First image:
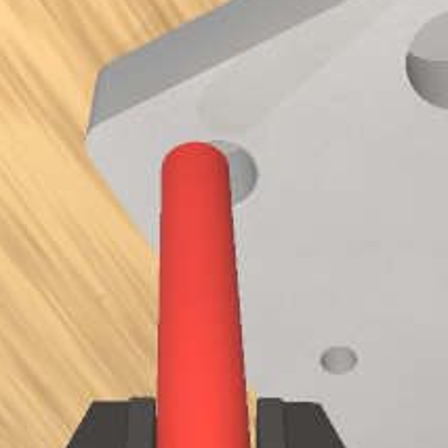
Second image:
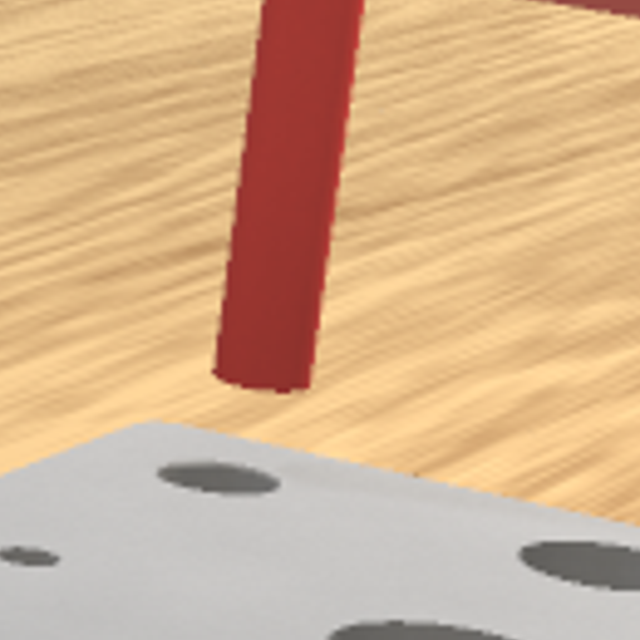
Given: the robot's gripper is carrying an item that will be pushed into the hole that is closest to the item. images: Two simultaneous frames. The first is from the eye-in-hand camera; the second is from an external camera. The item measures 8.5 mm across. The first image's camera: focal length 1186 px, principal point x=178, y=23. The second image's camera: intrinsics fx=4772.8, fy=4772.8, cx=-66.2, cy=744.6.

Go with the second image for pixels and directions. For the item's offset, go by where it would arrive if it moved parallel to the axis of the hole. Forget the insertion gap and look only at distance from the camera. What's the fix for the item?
Move it toward the camera.
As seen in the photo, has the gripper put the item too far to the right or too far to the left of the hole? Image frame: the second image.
It has put it too far to the right.
